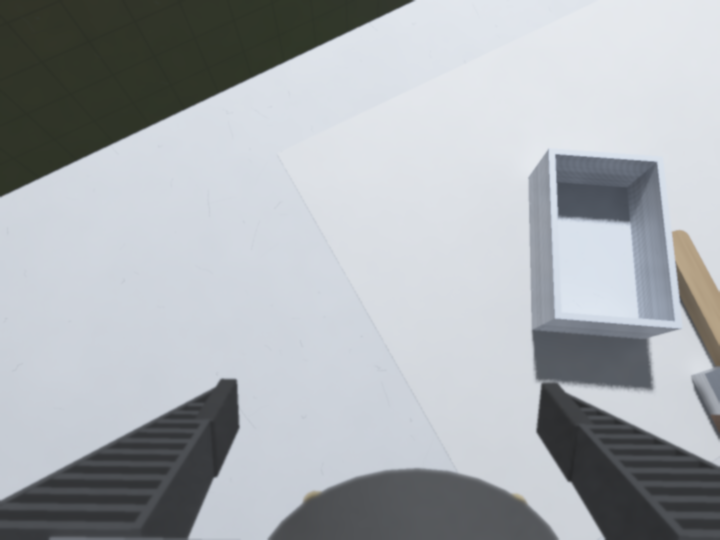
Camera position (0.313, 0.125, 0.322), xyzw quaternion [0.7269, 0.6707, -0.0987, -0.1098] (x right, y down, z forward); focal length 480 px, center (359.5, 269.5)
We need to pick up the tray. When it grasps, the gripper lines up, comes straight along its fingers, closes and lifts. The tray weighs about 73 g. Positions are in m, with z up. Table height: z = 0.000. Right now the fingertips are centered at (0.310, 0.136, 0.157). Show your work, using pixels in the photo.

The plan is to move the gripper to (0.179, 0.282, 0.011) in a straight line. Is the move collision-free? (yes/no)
Path of the gripper's tip: (388, 405) to (562, 200)
Height above the table: 0.157 m to 0.011 m
After 0.218 m, a finger hits the tray at (665, 230).
Answer: no
